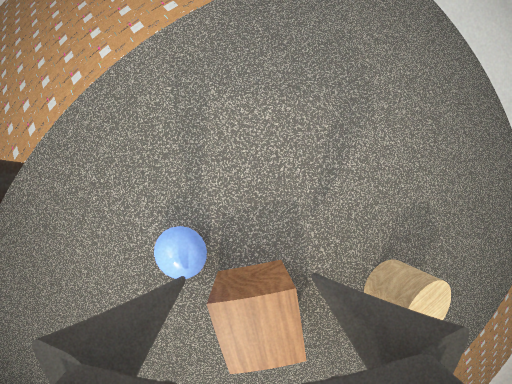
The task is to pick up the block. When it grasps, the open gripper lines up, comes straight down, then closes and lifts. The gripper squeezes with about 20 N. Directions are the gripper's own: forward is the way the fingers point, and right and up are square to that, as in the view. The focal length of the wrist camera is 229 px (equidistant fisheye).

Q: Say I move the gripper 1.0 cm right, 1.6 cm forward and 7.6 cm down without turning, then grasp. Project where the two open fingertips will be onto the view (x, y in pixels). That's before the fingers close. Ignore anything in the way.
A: [210, 349] and [312, 344]

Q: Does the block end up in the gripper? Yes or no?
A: No
